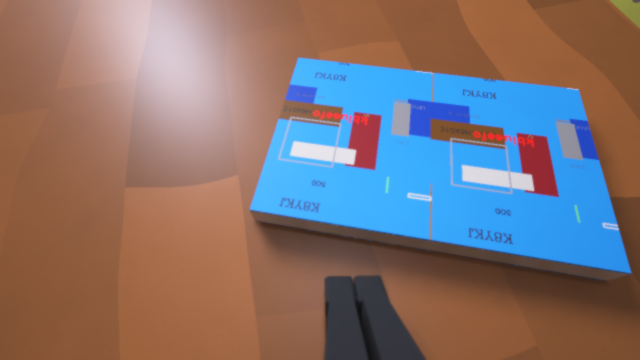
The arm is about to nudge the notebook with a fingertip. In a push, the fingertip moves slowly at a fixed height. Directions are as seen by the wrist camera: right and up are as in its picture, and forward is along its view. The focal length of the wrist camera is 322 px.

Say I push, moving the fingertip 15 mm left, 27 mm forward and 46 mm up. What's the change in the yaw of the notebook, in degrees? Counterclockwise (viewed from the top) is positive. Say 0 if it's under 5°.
-22

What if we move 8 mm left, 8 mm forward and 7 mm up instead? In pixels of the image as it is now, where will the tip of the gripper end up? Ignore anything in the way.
[330, 269]

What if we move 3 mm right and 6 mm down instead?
[362, 311]
